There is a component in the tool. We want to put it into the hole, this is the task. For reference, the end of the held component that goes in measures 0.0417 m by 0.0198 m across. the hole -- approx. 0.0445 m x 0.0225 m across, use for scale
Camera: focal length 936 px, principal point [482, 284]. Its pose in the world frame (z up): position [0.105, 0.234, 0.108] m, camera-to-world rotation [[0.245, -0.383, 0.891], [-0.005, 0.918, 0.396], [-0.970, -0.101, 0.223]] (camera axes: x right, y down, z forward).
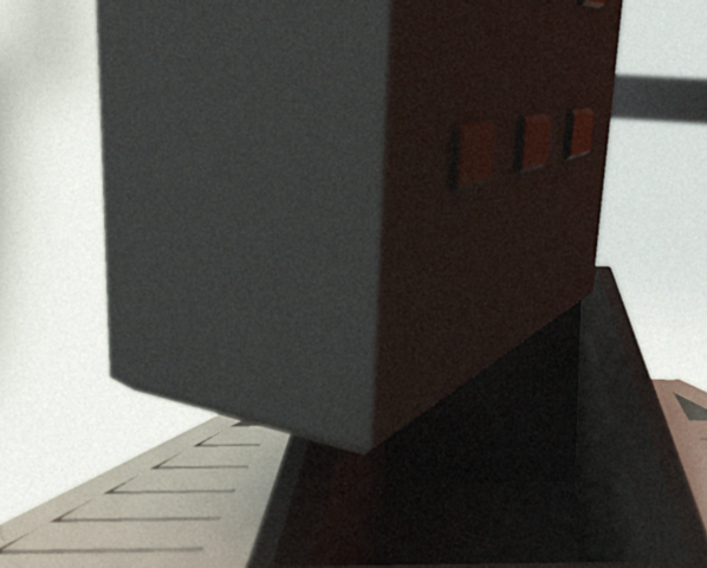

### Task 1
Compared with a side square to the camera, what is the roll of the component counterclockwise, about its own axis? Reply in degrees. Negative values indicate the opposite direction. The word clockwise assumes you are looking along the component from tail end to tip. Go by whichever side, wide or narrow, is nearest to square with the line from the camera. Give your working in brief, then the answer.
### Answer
Across its tip, its midline runs from [306, 318] to [497, 359]
Square to the camera, that would run from [287, 333] to [505, 342]
So it's rolled about 28° clockwise
Final answer: -28

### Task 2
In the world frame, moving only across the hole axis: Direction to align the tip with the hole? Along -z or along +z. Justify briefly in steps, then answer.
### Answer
Move right ≈ 6.8 mm, along [0.30, -0.01, -0.95]
Move to the far side ≈ 3.0 mm, along [0.95, 0.00, 0.30]
z: 6.8 × -0.95 + 3.0 × 0.3 = -5.6 mm
Final answer: -z

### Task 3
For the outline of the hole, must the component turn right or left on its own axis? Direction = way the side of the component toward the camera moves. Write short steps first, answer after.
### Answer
Across its tip, its midline runs from [306, 318] to [497, 359]
Matched to the hole, that would run from [288, 331] to [505, 344]
So it's rolled about 25° left
Final answer: Right

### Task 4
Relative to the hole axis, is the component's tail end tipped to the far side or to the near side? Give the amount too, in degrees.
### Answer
8° to the far side

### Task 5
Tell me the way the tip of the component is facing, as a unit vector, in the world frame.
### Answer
[-0.15, 0.99, 0.03]

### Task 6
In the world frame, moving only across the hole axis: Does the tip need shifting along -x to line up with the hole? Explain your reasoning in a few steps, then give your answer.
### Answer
Move right ≈ 6.8 mm, along [0.30, -0.01, -0.95]
Move to the far side ≈ 3.0 mm, along [0.95, 0.00, 0.30]
x: 6.8 × 0.3 + 3.0 × 0.95 = 4.9 mm
Final answer: No

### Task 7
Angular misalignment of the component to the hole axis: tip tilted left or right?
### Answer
Left

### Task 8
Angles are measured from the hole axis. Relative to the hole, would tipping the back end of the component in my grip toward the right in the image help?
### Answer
No

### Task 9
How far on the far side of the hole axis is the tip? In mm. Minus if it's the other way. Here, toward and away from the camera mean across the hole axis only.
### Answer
-3.0

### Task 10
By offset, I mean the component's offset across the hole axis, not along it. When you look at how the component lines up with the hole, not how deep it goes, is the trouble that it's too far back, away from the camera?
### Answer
No

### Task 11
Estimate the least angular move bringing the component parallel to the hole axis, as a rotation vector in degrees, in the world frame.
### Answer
[-2, 0, -9]

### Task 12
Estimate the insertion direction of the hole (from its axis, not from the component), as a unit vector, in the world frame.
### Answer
[0.00, 1.00, -0.01]

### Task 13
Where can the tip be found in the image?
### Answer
[397, 338]

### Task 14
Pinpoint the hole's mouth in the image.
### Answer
[479, 378]

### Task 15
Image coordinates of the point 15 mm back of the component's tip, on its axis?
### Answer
[406, 153]

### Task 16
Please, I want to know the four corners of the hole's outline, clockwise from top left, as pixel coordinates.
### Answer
[374, 280], [581, 277], [654, 541], [308, 545]

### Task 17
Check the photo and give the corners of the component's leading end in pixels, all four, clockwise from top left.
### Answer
[133, 390], [416, 272], [578, 302], [364, 454]

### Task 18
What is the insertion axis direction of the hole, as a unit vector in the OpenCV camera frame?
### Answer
[0.01, 0.92, 0.39]

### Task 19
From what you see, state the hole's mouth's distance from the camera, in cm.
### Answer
8.2 cm

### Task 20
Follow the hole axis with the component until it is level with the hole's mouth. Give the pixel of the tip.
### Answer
[400, 398]

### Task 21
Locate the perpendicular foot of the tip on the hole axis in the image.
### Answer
[478, 319]

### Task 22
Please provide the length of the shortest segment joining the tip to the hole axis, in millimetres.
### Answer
7.4

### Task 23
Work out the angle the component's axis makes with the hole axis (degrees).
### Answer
9
